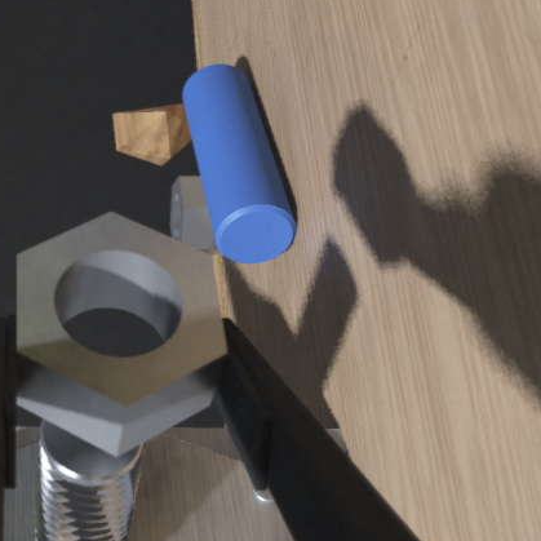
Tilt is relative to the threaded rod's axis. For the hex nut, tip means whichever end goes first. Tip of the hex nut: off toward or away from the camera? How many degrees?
Away, 6°
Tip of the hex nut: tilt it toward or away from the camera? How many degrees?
Toward, 6°
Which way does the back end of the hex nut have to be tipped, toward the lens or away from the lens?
Away from the lens
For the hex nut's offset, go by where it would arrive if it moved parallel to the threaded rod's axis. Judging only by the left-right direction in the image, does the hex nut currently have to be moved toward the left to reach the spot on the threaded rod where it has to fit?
Yes
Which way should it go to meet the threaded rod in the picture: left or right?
Left
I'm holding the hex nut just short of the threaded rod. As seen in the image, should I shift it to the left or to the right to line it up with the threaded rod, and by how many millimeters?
To the left, 1.7 mm
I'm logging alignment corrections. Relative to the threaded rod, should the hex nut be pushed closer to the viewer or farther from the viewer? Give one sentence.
It should be pushed closer to the viewer.
